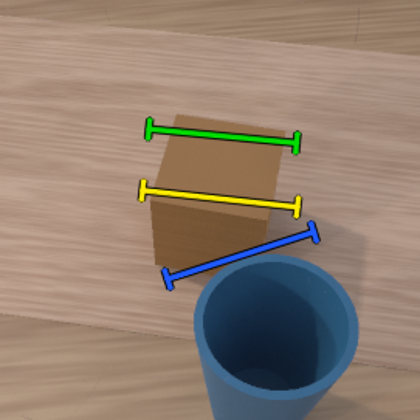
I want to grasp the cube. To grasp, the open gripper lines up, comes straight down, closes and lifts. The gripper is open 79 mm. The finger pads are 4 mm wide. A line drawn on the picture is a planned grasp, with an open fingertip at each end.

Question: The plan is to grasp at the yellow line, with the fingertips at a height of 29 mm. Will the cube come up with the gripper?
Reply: Yes.
